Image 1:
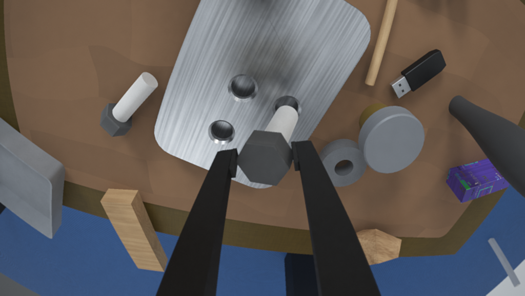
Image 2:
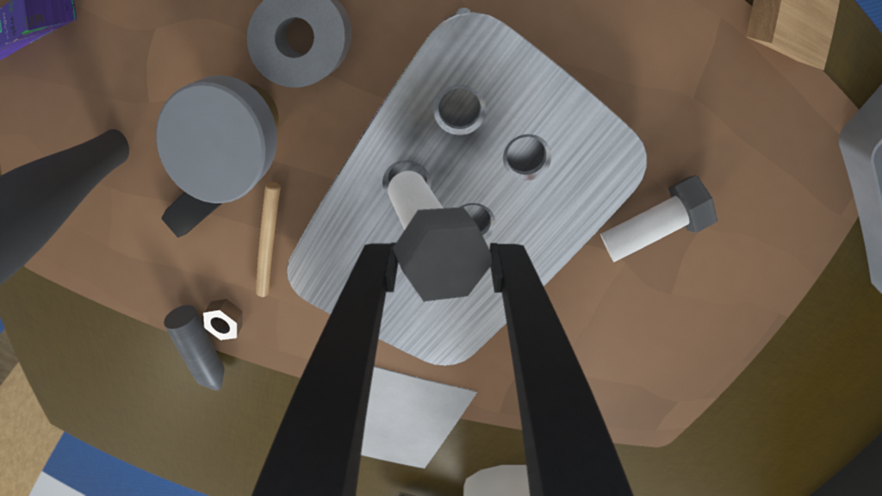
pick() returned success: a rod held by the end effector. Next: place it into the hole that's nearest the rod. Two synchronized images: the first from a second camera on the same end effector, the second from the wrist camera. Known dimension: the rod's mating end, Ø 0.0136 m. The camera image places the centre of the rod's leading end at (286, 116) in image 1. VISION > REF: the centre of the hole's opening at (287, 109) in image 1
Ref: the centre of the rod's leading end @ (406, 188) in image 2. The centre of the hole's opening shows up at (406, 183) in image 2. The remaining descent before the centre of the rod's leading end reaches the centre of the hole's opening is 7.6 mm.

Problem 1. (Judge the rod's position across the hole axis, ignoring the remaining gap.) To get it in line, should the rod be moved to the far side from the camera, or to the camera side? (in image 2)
To the far side from the camera, 1.1 mm.
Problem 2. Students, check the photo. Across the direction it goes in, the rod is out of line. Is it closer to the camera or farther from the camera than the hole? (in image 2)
Closer
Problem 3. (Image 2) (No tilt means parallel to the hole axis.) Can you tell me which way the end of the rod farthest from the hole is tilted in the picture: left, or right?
Right
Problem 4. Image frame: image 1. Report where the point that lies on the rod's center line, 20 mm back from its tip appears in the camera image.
(278, 132)
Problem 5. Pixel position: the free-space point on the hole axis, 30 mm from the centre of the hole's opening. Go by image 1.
(291, 132)
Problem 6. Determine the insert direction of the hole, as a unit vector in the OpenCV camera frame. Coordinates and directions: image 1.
[0.01, -0.53, 0.85]
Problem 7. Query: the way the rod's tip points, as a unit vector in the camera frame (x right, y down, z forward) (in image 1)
[0.30, -0.53, 0.79]
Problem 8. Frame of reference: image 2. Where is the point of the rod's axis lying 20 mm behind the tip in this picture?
(421, 214)
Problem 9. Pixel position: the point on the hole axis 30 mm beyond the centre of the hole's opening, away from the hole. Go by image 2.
(399, 221)
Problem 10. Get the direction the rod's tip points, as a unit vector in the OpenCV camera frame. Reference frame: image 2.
[-0.29, -0.51, 0.81]
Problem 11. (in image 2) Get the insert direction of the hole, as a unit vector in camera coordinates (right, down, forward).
[0.01, -0.53, 0.85]
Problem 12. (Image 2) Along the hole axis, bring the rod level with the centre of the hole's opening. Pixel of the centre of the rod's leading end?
(408, 180)
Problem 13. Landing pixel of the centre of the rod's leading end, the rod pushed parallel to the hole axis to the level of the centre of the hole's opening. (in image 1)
(286, 110)
